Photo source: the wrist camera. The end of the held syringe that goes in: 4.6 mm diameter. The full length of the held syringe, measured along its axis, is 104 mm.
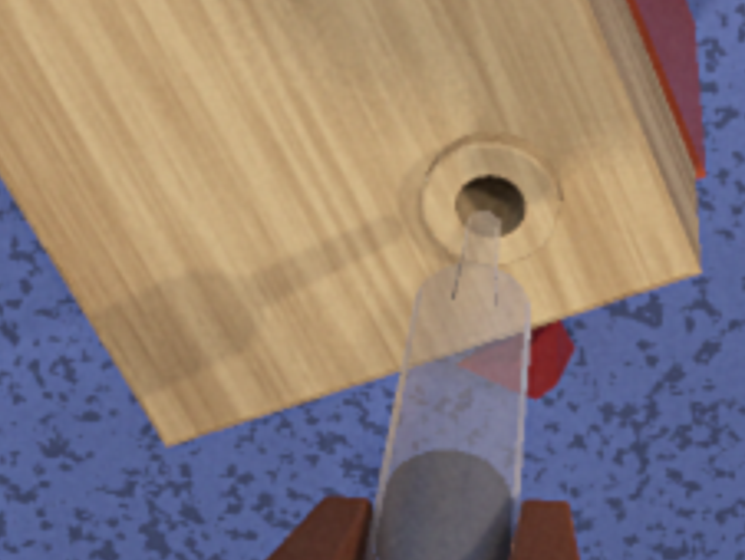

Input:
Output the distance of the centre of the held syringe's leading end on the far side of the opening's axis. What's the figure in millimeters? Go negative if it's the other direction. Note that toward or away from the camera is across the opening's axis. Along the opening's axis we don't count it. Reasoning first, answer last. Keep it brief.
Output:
Leading end at (483, 225), opening at (490, 207)
Gap along the axis ≈ 7.8 mm
Pushed straight in, it lands at (489, 194)
Its miss has a component of 12.5 px closer to the camera
Scale that way ≈ 7.61 px/mm
Offset = 12.5 / 7.61 = 1.6 mm
So: -1.6
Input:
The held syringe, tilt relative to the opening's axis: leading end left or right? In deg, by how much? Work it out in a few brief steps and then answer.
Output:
Leading end at (483, 225)
50 mm back along its center line: (447, 504)
If it were straight, that would be at (428, 504)
The difference has a component of 18.5 px right
At about 11.96 px/mm, that's 18.5 / 11.96 = 1.5 mm
Its tail end leans asin(1.5 / 50) = 2° that way, so its leading end points left
So: left, 2 deg
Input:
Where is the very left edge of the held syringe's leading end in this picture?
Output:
(467, 222)
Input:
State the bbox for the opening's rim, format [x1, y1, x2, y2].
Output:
[455, 175, 525, 238]
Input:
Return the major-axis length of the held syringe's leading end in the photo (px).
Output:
33 px
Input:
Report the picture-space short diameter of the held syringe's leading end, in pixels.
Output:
29 px
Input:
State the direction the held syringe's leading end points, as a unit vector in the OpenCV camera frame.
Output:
[-0.02, -0.44, 0.90]
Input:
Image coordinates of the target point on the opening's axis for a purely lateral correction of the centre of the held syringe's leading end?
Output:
(484, 238)
